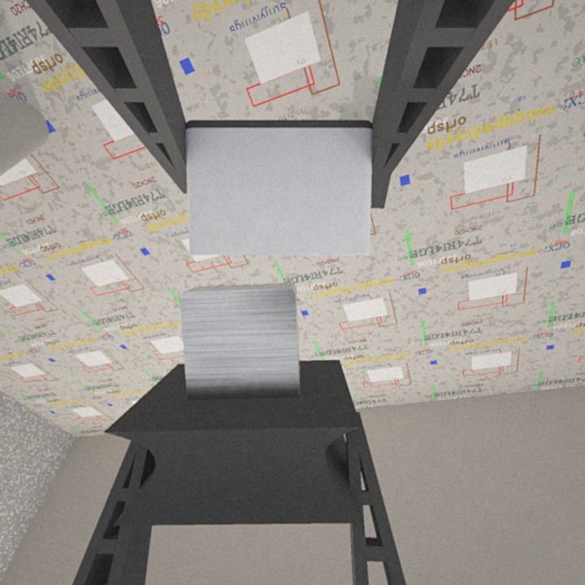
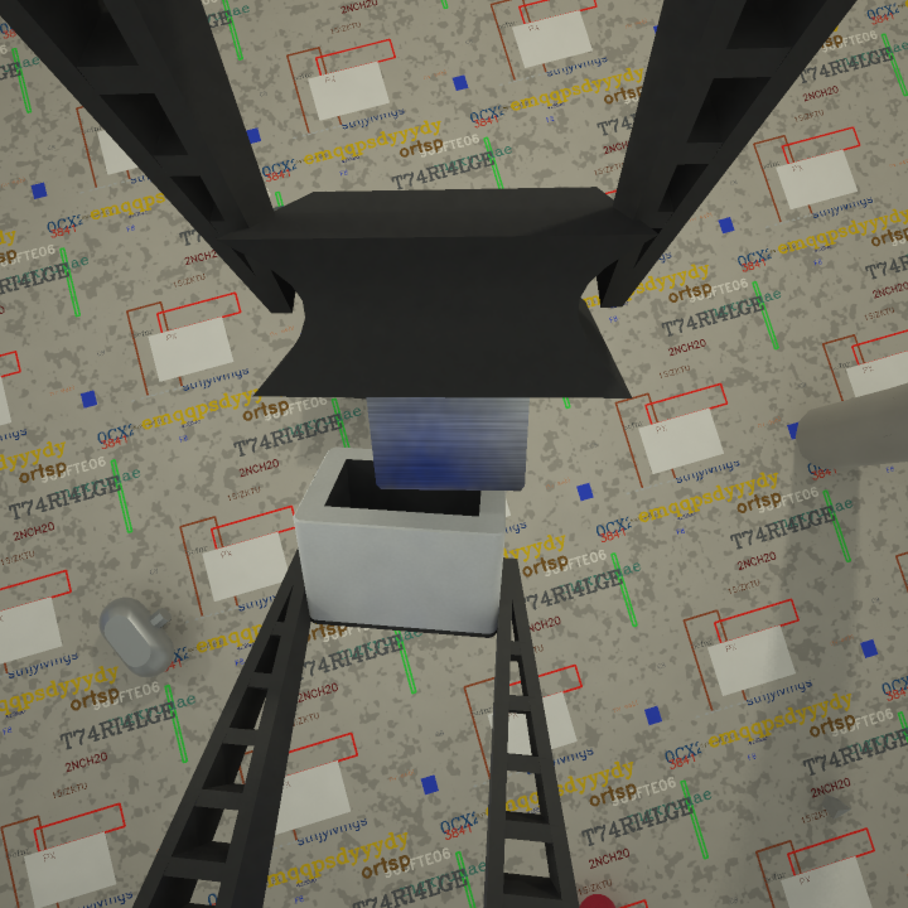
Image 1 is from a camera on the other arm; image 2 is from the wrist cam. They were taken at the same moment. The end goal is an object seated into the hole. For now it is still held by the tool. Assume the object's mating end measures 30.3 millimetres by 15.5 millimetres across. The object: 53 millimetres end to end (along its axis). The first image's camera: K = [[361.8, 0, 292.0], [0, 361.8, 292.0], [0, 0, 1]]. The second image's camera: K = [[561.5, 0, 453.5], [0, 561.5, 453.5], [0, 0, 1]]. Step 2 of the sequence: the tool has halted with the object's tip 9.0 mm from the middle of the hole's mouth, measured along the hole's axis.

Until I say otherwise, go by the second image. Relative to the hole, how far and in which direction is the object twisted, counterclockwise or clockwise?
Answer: It's twisted 1.9° counterclockwise.

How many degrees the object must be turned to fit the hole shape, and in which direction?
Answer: 1.9° clockwise

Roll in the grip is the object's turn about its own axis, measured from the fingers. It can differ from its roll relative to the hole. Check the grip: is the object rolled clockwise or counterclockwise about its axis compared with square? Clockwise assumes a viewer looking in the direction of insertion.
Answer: clockwise

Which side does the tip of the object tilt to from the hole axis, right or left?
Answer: right

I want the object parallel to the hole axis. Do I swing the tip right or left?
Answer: left

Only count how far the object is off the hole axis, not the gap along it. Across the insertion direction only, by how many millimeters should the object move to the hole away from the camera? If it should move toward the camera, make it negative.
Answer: +7 mm

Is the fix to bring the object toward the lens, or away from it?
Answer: Away from the lens, 7 mm.

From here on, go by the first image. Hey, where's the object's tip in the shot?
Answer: (241, 286)

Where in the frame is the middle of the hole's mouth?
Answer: (281, 254)

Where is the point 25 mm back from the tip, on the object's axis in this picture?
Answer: (246, 373)

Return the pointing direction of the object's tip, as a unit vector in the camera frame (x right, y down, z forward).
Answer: [-0.04, -0.99, -0.12]

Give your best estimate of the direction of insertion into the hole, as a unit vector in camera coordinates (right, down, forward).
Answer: [0.00, -0.99, -0.12]

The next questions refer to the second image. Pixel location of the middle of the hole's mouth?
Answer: (407, 485)

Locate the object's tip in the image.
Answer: (452, 470)

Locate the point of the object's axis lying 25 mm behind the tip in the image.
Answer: (449, 362)

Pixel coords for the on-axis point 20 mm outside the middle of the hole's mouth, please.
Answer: (405, 409)

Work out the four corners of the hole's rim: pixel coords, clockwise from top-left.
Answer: (346, 458), (483, 467), (479, 516), (324, 506)

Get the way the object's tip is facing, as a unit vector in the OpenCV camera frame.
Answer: [0.02, 0.85, 0.53]

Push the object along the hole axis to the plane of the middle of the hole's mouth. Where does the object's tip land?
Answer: (451, 503)

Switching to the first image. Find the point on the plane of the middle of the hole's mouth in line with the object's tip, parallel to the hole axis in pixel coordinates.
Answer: (241, 254)

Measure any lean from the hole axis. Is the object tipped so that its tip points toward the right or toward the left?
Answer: Its tip points toward the left.

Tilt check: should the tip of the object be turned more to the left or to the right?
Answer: right
